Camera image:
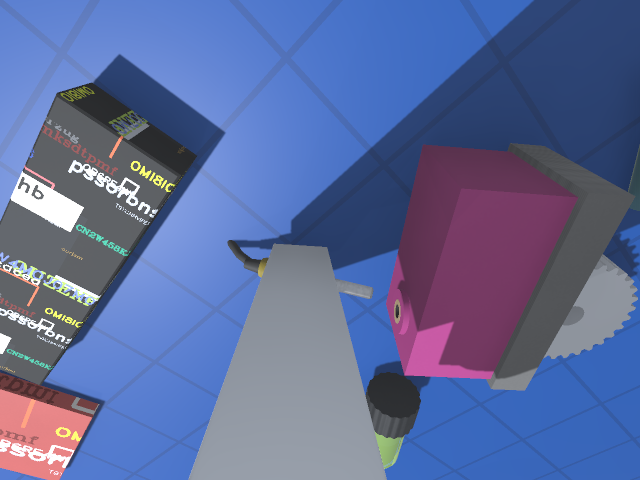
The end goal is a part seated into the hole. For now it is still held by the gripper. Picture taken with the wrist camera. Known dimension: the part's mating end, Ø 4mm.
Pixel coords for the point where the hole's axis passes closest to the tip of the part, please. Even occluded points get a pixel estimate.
(370, 309)
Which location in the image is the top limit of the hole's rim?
(397, 304)
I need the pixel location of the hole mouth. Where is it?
(397, 311)
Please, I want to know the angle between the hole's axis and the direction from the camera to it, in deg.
74.3
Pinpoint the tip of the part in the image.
(372, 293)
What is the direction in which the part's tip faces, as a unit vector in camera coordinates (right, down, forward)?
[0.96, 0.21, -0.18]
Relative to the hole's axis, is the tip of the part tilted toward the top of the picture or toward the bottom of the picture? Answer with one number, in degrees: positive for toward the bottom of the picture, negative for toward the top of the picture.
10.5
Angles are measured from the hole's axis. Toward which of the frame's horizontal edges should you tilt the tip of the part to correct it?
Toward the top edge
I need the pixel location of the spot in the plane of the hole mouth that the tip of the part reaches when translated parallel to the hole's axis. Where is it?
(400, 295)
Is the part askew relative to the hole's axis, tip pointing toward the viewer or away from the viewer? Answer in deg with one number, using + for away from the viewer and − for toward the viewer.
-12.7
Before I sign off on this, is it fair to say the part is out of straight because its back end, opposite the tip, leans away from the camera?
Yes
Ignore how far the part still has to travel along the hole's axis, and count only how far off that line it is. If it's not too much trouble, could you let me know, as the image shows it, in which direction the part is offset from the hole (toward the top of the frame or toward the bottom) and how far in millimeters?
Toward the top of the frame, 5 mm
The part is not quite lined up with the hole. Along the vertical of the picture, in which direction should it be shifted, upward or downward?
Downward
